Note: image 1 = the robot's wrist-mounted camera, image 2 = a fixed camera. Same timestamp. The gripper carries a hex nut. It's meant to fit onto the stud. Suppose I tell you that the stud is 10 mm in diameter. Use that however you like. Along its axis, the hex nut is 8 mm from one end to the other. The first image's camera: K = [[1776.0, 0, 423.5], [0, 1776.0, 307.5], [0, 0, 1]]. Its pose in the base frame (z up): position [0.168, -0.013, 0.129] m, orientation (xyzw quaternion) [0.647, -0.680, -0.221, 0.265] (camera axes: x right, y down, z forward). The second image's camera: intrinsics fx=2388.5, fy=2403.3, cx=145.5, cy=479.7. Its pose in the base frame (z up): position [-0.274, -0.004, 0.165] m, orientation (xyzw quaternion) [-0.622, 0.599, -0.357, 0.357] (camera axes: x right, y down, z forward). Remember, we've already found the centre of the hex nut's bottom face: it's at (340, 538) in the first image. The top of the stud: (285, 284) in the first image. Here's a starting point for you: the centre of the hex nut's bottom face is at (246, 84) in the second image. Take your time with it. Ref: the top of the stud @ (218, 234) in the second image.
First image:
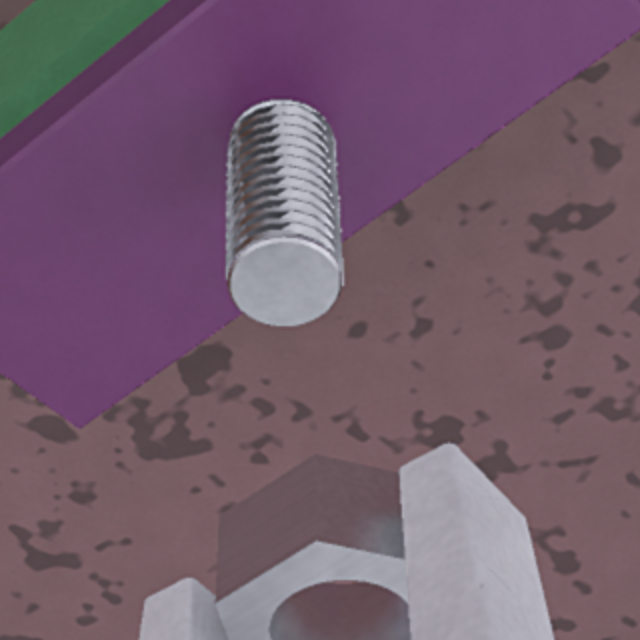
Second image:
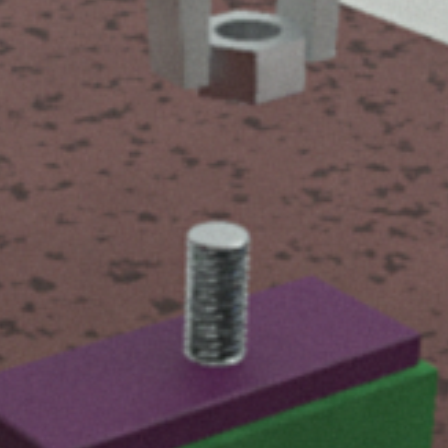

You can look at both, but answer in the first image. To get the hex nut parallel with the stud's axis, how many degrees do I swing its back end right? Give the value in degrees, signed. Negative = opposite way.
1
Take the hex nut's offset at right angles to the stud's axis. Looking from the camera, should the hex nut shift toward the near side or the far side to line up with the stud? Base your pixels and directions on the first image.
Near side
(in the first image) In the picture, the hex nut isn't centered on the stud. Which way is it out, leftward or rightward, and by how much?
Rightward, 3.5 mm
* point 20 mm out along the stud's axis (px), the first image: (289, 454)
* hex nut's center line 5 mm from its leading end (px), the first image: (341, 590)
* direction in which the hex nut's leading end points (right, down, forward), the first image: [-0.06, -0.65, 0.76]
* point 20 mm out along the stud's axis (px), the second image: (222, 113)
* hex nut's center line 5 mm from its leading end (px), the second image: (247, 52)
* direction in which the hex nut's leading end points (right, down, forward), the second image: [0.00, 0.87, 0.49]
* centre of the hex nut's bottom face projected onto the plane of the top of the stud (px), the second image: (240, 242)
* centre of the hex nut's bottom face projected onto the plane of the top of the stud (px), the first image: (328, 311)
